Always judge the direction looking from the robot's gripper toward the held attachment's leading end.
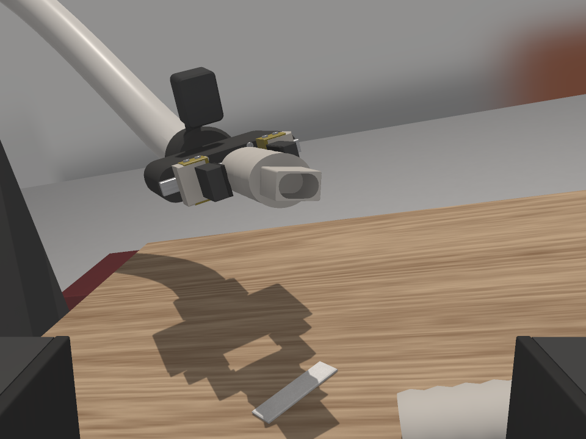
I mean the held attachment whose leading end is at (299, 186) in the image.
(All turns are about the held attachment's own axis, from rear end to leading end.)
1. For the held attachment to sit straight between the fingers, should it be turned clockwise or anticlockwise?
Clockwise
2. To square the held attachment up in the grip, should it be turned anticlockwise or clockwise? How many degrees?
Clockwise, 18°
